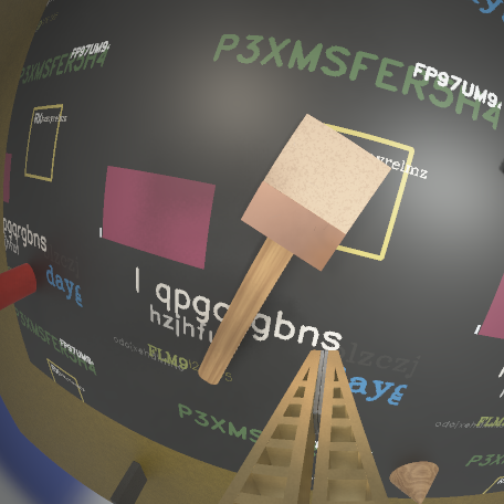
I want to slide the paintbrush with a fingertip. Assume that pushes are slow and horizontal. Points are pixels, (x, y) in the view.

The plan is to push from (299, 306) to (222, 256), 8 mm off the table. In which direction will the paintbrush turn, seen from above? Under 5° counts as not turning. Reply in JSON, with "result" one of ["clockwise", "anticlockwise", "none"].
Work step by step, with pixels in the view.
In the view, it goes mostly left.
The center of mass is at (280, 247).
The push's line passes below the center of mass.
Pushing left, below the center of mass, turns it clockwise.
Answer: {"result": "clockwise"}
